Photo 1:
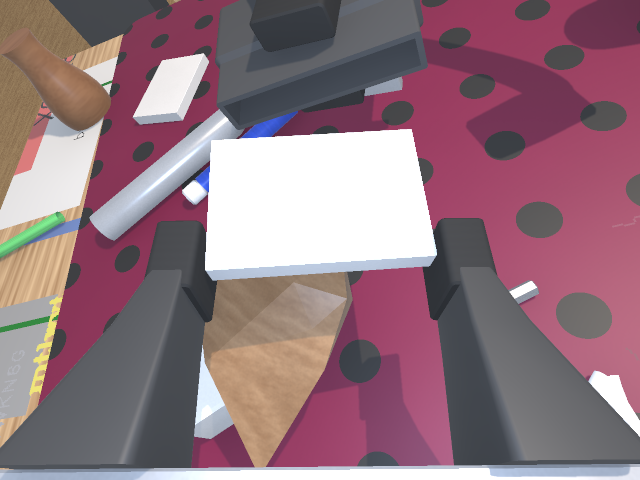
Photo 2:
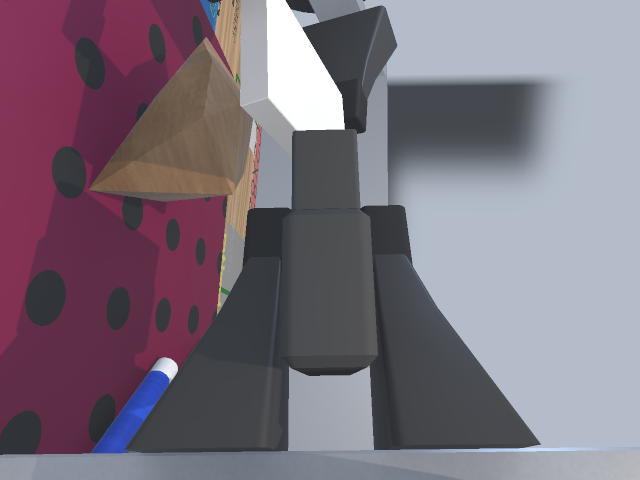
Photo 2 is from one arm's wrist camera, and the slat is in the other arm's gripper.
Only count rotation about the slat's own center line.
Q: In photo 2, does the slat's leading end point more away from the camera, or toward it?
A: Toward

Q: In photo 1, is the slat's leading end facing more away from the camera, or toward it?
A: Away

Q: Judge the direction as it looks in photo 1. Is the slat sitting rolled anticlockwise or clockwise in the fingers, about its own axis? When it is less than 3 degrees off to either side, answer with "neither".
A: neither
